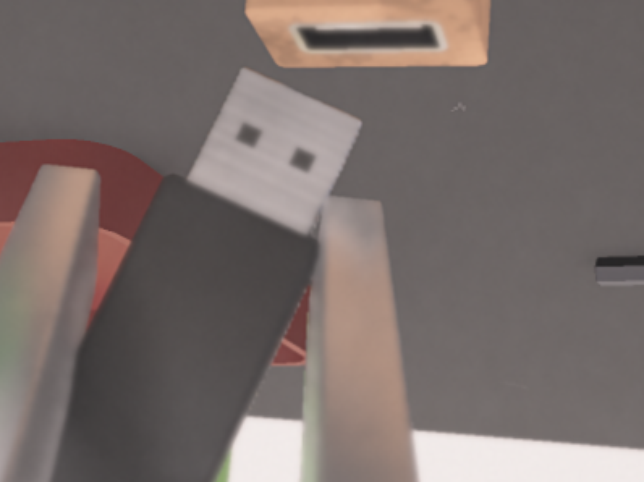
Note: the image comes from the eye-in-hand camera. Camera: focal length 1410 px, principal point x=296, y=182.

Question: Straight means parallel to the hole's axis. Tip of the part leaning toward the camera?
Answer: Yes
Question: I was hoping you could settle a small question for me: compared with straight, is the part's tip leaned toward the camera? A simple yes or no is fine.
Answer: Yes
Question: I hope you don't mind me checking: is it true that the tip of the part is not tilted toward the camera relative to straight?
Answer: No
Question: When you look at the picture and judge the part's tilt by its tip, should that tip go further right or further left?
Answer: The tip should go further left.
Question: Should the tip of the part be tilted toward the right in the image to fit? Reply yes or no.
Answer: no
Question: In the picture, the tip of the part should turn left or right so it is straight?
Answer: left
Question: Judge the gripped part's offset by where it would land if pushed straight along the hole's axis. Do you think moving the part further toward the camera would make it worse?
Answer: No
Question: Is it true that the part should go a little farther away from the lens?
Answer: No
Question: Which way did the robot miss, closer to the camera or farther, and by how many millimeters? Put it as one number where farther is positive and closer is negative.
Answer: +4.3 mm
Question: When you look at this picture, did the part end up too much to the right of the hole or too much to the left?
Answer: left
